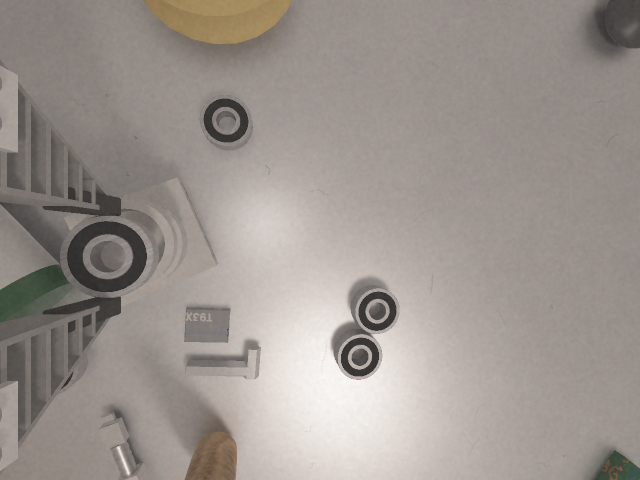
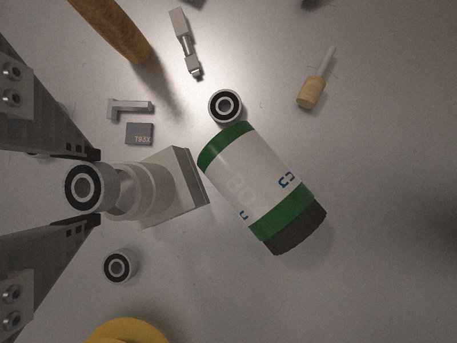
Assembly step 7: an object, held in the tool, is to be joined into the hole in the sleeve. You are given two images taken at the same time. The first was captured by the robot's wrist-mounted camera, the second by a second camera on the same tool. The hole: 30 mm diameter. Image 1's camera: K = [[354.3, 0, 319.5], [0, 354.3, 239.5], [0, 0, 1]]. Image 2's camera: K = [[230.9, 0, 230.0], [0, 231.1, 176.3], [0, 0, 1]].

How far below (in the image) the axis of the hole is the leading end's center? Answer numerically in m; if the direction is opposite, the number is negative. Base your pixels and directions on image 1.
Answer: +0.004
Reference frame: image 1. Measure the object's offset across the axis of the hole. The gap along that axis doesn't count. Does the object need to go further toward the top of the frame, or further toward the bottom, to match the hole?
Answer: Further toward the top
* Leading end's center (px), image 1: (117,255)
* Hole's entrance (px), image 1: (126,244)
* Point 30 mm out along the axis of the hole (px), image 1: (103,245)
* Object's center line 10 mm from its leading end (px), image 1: (109,256)
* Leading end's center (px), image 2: (99,186)
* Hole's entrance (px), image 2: (116,192)
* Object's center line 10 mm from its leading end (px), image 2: (84,187)
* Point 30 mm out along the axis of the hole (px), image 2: (73,195)
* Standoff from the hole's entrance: 0.013 m
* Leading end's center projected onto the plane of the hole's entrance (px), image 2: (116,185)
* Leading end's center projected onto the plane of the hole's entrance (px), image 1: (126,254)
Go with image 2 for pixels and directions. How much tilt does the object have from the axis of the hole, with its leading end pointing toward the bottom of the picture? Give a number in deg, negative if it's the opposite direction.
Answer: 0
